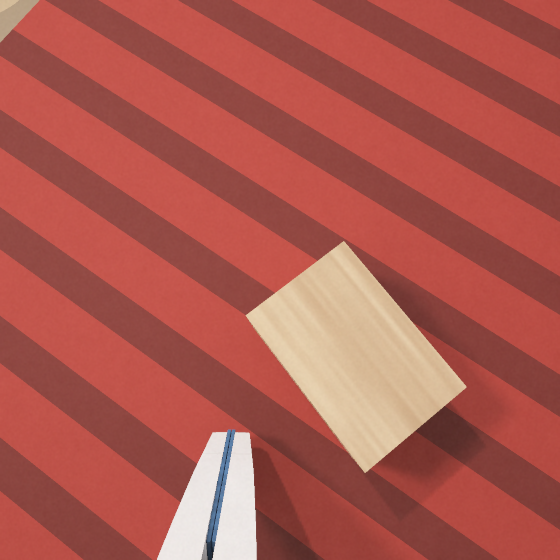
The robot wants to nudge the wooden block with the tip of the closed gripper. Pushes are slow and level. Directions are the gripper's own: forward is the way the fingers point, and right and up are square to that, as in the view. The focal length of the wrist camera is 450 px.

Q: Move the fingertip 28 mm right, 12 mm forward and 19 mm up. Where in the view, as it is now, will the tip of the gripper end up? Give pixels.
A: [322, 370]

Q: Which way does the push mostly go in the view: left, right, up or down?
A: right

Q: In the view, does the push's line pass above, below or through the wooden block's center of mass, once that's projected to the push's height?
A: Through it

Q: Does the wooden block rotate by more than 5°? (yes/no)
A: no
